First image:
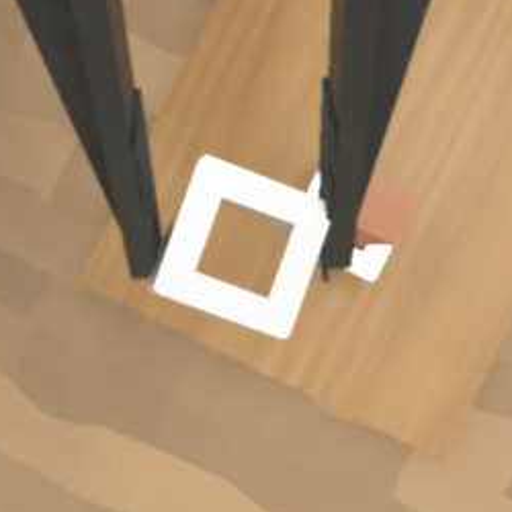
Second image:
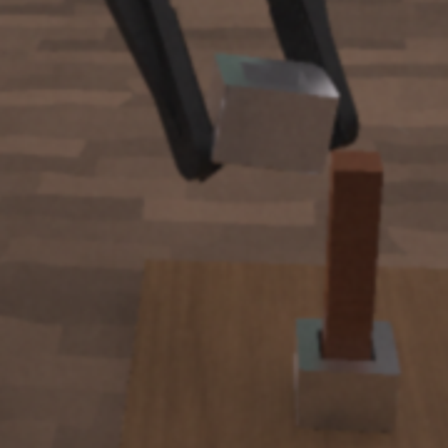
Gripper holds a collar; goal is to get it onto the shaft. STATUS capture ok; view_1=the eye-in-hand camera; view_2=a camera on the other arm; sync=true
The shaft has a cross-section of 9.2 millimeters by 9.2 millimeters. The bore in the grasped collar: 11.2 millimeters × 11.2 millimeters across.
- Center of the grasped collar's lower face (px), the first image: [228, 249]
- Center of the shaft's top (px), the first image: [380, 207]
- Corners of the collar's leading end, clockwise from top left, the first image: [189, 165], [310, 211], [266, 333], [144, 288]
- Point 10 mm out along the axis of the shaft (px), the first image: [389, 204]
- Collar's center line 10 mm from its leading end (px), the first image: [239, 248]
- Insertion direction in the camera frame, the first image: [0.04, -0.01, 1.00]
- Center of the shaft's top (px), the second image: [356, 160]
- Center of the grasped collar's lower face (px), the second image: [260, 149]
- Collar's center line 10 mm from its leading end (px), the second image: [270, 98]
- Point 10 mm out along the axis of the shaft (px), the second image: [359, 113]
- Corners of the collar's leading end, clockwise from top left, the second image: [202, 125], [306, 137], [324, 176], [211, 163]
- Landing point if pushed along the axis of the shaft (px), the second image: [259, 197]
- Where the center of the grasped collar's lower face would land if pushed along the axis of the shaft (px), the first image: [229, 249]
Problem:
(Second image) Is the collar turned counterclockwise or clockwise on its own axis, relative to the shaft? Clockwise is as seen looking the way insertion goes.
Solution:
Counterclockwise
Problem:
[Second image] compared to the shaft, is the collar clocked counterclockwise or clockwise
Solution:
counterclockwise
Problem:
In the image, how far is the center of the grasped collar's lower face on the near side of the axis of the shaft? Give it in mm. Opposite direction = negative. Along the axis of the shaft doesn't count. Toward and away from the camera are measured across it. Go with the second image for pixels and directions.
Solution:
17.9
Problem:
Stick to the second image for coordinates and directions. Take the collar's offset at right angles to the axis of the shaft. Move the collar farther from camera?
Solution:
Yes
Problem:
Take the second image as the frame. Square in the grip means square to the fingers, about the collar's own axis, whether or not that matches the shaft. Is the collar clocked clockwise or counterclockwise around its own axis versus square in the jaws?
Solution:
Clockwise
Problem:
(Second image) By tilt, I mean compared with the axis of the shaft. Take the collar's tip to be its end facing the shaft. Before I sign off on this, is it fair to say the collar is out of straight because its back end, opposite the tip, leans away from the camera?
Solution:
Yes
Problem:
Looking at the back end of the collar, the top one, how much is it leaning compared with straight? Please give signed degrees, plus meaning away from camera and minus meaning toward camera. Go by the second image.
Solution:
+5.7°
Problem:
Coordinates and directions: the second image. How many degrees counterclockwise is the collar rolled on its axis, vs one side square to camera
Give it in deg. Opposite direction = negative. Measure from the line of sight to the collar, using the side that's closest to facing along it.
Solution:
10.4
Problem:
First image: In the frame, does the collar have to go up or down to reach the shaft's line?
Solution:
It has to go up in the frame.
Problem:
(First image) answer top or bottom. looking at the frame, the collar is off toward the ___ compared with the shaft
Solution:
bottom
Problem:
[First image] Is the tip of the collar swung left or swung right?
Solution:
It's swung left.
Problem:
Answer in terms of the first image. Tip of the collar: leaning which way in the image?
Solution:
Left
